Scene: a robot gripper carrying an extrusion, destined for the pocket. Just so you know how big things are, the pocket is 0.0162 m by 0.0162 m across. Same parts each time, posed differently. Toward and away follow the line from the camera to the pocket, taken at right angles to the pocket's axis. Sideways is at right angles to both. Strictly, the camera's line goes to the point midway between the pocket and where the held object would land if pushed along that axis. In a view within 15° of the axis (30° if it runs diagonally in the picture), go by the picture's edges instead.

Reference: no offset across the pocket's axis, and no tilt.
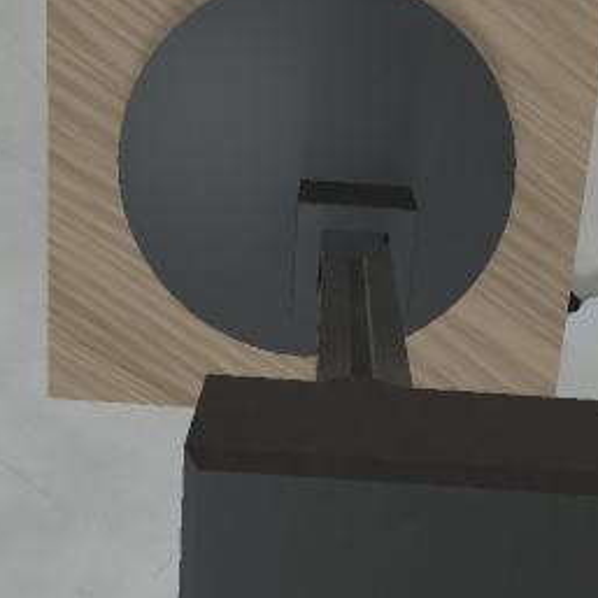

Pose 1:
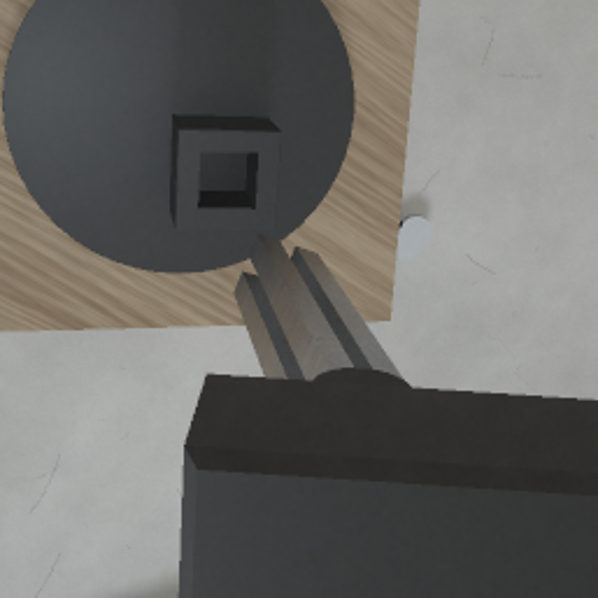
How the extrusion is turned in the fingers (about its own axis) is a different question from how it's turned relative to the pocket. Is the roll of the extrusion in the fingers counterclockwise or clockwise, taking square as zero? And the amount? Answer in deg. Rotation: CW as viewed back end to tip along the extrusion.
Clockwise, 19°

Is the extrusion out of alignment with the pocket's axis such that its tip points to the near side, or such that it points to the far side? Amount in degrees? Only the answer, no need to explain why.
0°

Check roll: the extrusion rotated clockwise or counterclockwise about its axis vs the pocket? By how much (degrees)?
Clockwise, 19°

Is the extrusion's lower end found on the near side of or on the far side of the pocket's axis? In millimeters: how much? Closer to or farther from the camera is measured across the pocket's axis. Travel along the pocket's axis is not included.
Far side, 10 mm

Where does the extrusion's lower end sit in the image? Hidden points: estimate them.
(275, 272)

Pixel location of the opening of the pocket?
(228, 180)

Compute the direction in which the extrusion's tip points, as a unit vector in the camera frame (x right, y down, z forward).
[-0.24, -0.24, 0.94]

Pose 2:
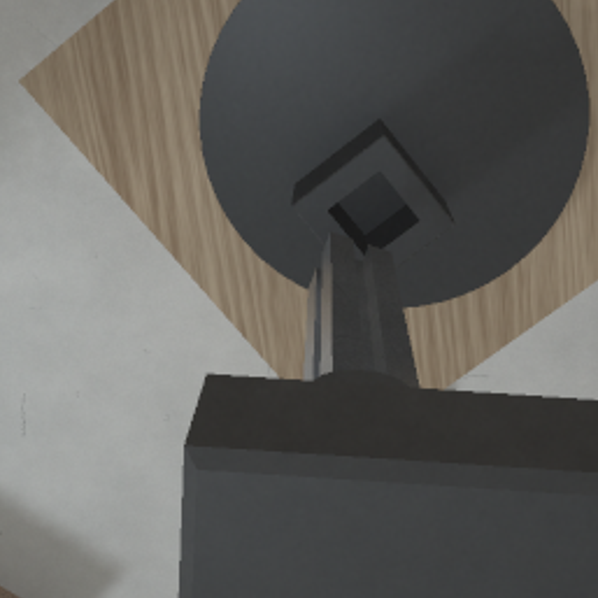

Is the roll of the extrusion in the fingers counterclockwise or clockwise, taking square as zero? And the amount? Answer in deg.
Clockwise, 16°

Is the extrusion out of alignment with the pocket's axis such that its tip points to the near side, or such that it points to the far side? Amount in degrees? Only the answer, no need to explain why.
0°

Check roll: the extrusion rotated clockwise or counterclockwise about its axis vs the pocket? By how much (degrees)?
Counterclockwise, 31°

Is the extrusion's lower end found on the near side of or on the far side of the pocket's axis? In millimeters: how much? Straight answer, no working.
Far side, 9 mm

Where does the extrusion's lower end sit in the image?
(349, 270)

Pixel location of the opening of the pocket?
(373, 215)

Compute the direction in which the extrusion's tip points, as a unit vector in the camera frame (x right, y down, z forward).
[-0.01, -0.25, 0.97]

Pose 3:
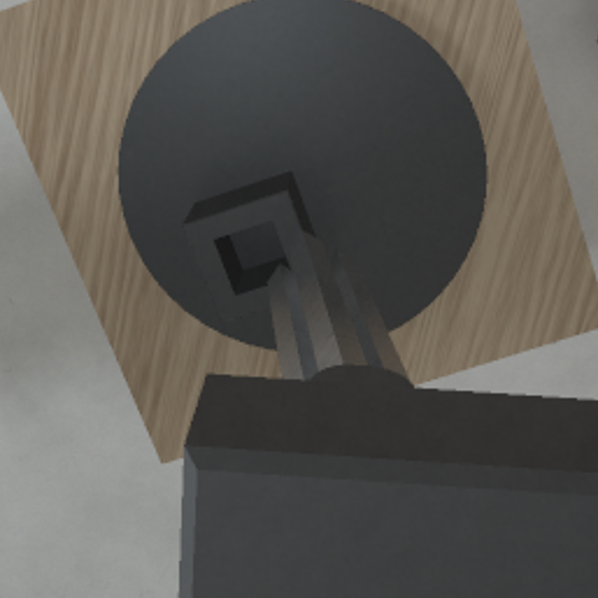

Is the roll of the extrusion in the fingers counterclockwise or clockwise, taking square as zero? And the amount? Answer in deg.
Clockwise, 29°

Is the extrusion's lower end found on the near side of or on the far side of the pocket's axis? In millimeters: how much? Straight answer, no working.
Near side, 8 mm

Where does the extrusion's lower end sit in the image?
(311, 272)

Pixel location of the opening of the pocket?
(253, 258)

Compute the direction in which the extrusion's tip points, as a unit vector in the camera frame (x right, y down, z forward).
[-0.13, -0.24, 0.96]

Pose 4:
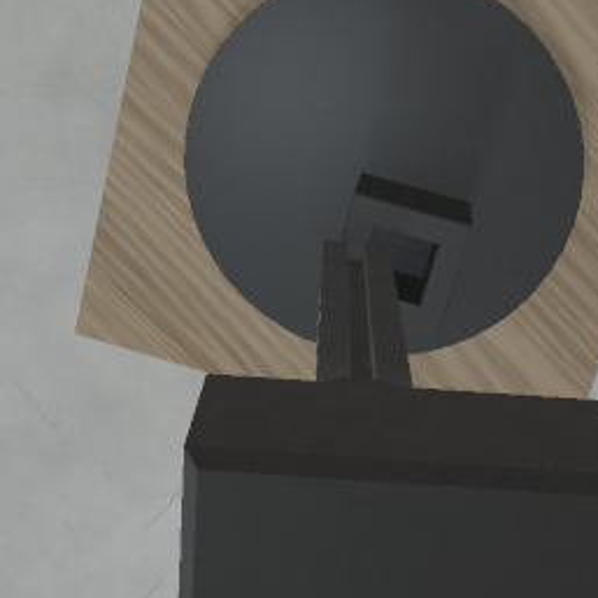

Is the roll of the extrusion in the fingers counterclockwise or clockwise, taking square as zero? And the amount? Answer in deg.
0°

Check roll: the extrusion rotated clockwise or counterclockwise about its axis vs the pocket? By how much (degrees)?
Counterclockwise, 10°

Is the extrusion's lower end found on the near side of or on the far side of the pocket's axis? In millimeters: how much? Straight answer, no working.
Far side, 2 mm

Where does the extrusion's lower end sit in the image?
(353, 272)

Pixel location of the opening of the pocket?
(396, 266)

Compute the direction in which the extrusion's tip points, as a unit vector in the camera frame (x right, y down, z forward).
[0.00, -0.24, 0.97]

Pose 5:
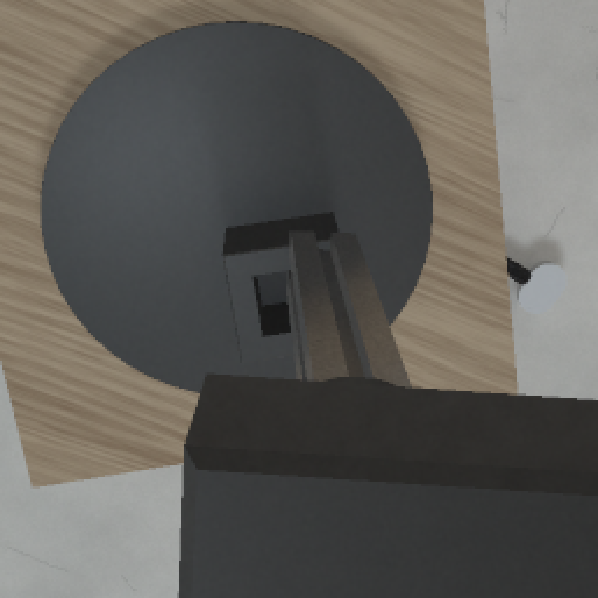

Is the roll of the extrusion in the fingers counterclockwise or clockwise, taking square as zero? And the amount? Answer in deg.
0°

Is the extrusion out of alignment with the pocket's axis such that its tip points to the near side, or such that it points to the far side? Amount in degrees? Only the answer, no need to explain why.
Near side, 1°

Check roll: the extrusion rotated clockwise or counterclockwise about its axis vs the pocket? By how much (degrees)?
Clockwise, 12°

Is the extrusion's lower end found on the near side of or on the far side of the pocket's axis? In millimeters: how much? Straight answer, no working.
Near side, 13 mm

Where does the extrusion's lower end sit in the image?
(320, 262)

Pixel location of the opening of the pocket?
(290, 301)

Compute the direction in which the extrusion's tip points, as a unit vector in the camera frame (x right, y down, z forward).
[-0.10, -0.27, 0.96]

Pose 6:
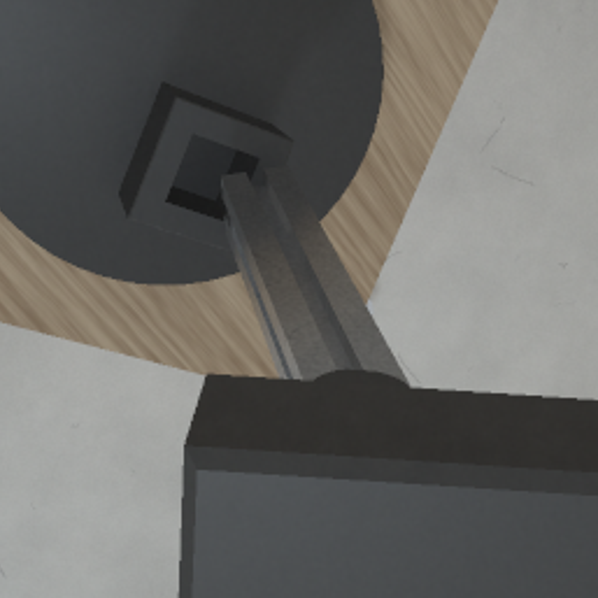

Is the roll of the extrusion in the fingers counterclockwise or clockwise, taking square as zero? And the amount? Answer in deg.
Counterclockwise, 10°

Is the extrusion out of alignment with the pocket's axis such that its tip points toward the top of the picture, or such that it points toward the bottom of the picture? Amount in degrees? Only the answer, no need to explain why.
Up, 13°

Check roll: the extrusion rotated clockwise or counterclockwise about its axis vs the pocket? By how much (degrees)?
Counterclockwise, 30°

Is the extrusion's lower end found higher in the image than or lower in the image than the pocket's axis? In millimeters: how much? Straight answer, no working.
Lower, 5 mm

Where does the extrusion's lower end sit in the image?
(256, 200)

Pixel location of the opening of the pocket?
(213, 179)

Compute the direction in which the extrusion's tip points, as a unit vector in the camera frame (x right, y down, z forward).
[-0.29, -0.45, 0.84]

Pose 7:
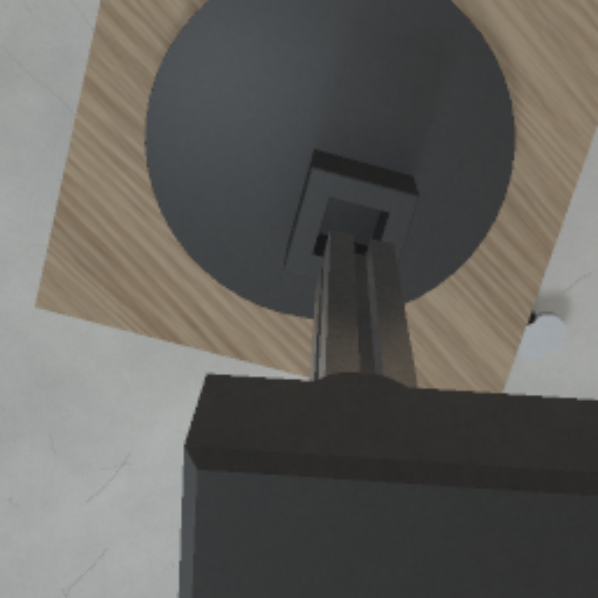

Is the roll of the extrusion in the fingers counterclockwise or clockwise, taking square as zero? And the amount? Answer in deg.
Clockwise, 9°

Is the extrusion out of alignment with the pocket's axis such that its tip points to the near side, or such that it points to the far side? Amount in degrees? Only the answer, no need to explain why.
Near side, 1°

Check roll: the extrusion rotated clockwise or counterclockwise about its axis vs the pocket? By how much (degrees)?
Counterclockwise, 2°

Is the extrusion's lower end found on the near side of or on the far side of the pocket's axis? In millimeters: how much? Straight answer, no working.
0 mm

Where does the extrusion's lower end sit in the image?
(354, 266)

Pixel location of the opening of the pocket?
(350, 233)

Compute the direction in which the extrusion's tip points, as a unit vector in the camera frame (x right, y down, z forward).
[0.00, -0.26, 0.97]
